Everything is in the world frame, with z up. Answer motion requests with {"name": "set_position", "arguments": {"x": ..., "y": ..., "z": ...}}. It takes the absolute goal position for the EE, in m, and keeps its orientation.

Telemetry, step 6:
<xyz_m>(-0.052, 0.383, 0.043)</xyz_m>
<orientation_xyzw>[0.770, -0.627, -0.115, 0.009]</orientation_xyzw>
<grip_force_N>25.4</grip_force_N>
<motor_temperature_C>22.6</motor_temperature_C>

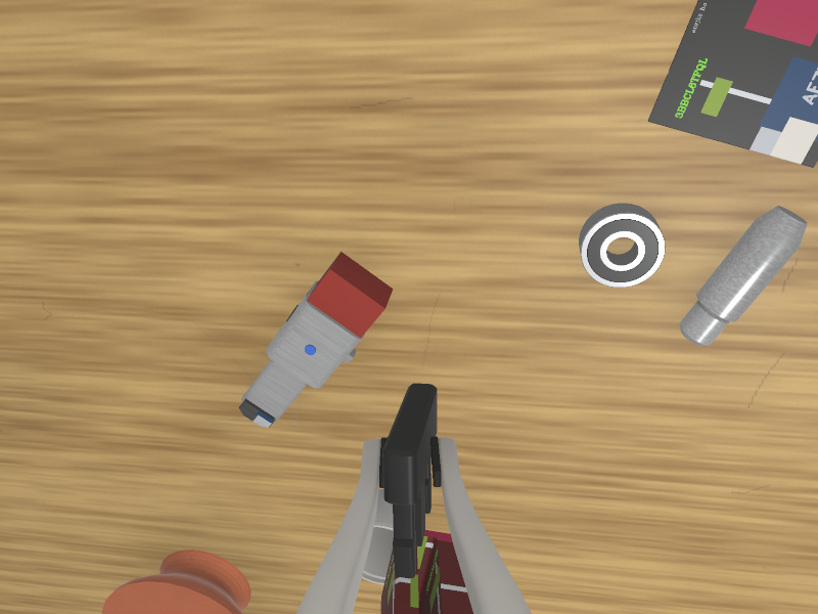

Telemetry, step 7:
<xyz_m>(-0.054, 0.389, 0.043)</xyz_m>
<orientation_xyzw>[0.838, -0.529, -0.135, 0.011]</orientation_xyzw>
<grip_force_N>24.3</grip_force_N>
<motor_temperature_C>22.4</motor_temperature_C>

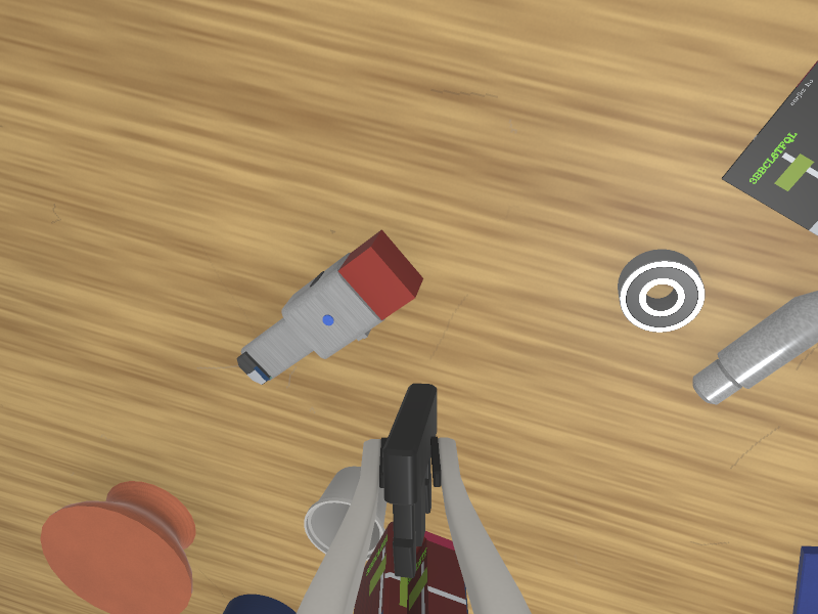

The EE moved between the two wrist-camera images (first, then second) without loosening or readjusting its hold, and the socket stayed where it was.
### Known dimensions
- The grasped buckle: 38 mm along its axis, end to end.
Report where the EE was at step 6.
(-0.052, 0.383, 0.043)
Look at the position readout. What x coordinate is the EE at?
-0.054 m
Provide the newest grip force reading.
24.3 N
